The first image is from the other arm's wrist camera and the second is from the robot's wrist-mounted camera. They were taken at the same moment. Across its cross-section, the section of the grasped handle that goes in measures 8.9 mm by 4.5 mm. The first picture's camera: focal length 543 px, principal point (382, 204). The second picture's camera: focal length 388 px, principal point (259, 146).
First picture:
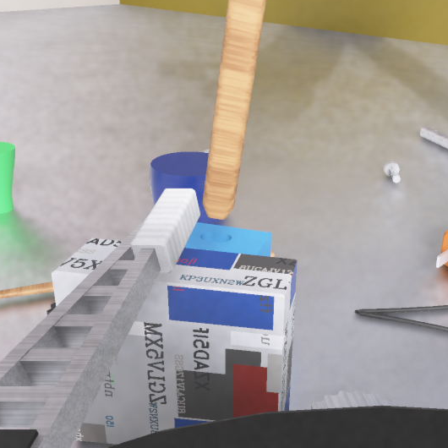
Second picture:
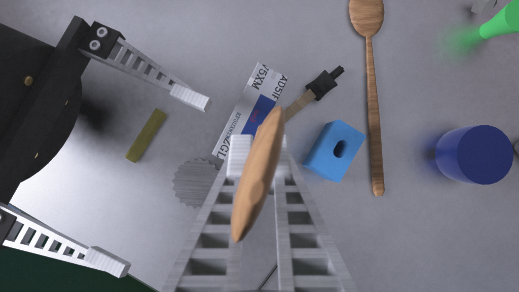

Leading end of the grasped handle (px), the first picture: (216, 216)
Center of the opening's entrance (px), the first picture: (216, 237)
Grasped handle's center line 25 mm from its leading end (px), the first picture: (227, 136)
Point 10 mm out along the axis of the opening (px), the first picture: (215, 215)
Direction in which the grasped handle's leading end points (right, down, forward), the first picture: [-0.25, 0.88, 0.40]
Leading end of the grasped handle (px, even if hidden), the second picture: (260, 131)
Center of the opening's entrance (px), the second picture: (340, 148)
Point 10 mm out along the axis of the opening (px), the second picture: (345, 148)
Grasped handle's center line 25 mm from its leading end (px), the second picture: (260, 134)
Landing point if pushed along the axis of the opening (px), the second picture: (256, 134)
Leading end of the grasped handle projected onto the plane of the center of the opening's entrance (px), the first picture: (217, 319)
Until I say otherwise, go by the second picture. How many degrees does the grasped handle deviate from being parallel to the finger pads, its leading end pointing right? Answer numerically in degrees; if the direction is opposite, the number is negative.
0
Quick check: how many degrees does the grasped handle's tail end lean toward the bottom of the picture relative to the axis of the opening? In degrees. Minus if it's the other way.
+7
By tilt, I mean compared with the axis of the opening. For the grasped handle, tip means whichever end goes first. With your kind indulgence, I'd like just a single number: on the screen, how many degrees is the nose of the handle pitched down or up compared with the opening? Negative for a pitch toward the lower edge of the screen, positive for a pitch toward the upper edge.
+7°
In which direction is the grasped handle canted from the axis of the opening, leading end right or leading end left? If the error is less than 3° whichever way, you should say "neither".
Right
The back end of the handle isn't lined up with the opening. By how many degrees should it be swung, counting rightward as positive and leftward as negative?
+5°
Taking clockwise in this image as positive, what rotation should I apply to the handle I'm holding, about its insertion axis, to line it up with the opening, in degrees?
+12°
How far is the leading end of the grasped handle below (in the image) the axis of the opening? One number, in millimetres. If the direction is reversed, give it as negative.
-9.3
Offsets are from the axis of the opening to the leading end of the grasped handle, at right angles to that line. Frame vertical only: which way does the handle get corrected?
Toward the bottom
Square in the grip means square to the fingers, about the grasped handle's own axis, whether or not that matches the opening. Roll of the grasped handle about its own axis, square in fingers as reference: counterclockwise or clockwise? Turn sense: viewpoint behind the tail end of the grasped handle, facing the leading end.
Clockwise
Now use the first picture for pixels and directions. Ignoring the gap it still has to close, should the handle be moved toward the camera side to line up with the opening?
No
